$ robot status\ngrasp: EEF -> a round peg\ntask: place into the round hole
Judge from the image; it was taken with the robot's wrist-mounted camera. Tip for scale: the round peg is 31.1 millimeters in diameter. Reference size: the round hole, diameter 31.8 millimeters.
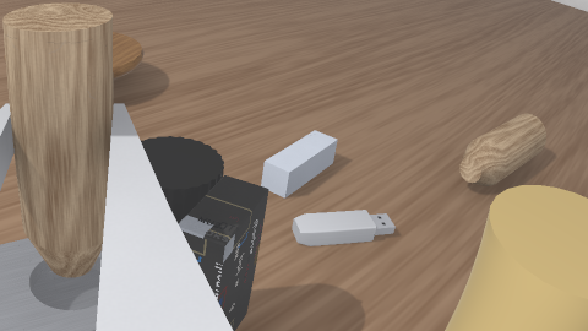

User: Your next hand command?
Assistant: It's lined up and straight, so push it straight in.

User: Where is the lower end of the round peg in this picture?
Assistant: x=71, y=263

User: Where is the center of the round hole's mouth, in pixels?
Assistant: x=72, y=279

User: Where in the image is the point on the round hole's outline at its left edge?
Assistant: x=29, y=281

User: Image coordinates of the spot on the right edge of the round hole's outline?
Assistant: x=115, y=276

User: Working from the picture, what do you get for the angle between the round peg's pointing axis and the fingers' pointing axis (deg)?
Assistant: 91°

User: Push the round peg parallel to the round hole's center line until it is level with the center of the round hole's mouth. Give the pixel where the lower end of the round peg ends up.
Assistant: x=72, y=279

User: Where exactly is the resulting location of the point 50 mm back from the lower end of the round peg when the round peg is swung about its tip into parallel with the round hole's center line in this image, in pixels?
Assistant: x=63, y=140
